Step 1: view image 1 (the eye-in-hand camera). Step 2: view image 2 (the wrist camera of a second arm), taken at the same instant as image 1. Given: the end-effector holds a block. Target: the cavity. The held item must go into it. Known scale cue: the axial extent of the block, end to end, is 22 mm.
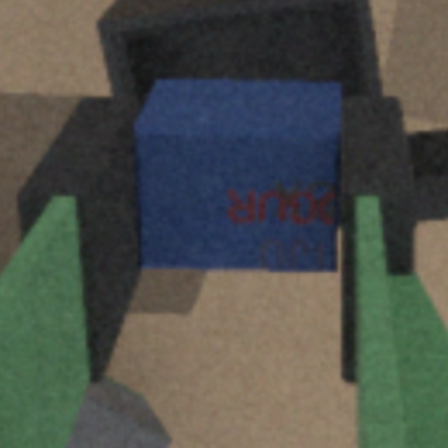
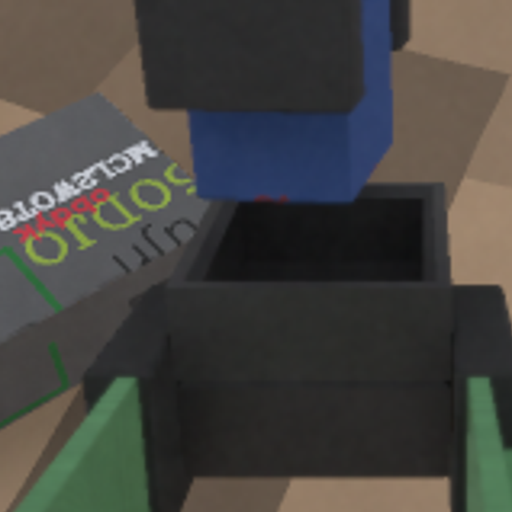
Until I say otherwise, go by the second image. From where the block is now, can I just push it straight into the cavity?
No. Roll the block 9.7° counterclockwise, as seen from its rear end. Then guide it straight in.

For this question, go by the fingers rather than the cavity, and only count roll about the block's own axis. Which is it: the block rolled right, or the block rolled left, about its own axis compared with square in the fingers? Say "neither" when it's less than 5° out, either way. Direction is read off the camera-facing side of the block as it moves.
neither

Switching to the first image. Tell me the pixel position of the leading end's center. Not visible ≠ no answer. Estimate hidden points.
[249, 143]

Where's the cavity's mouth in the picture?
[249, 111]

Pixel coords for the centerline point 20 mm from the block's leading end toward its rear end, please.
[238, 198]

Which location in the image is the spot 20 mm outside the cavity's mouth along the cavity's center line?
[238, 158]

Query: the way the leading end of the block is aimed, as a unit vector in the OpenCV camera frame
[0.02, -0.32, 0.95]

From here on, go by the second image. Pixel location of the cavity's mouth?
[322, 227]

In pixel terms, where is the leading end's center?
[302, 172]

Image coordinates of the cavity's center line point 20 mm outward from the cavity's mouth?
[316, 78]

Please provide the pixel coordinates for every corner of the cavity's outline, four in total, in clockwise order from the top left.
[240, 188], [422, 188], [423, 276], [198, 276]

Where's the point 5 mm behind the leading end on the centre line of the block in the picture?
[299, 134]

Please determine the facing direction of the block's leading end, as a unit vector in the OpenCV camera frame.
[0.02, 0.91, 0.42]

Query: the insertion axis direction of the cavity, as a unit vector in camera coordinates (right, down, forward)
[0.00, 0.91, 0.42]

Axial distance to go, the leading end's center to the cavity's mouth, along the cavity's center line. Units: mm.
8 mm

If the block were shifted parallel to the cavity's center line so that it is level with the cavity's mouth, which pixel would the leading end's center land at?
[304, 228]

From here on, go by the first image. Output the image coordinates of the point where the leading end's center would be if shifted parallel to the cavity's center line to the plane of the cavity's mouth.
[253, 125]
